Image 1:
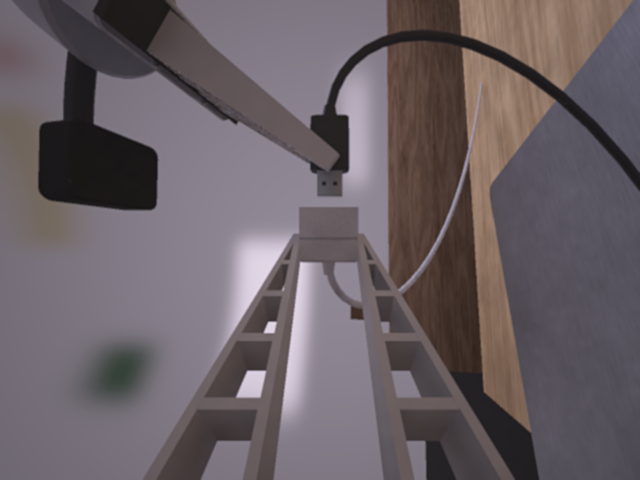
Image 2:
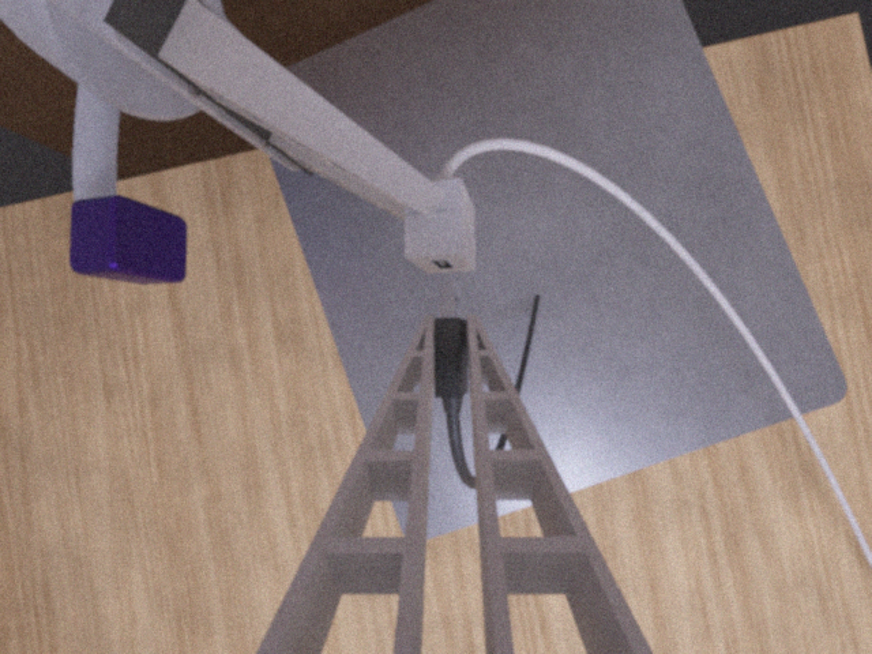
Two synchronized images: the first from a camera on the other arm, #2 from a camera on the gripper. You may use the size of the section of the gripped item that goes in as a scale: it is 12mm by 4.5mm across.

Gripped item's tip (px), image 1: [329, 196]
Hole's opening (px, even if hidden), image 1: [328, 209]
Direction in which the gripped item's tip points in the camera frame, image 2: [-0.01, -1.00, 0.03]
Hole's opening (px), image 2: [443, 264]
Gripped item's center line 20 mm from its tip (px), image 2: [451, 343]
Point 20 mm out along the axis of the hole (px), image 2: [443, 323]

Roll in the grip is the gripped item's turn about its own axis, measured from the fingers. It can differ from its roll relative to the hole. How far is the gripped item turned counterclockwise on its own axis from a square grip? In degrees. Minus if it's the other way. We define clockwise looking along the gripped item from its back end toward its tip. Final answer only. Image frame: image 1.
12
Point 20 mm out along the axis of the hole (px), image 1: [328, 166]
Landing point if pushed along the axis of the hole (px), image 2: [451, 264]
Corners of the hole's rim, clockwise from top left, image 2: [431, 260], [445, 259], [453, 267], [440, 268]
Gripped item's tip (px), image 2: [451, 283]

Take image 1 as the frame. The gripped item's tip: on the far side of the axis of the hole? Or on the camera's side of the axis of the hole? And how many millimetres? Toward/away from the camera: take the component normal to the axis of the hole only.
3 mm to the far side
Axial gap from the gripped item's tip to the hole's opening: 7 mm
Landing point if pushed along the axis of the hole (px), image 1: [329, 210]

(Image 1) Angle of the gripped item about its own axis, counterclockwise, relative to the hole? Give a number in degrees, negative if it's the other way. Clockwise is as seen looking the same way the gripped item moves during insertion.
-1
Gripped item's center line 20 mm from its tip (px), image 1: [329, 154]
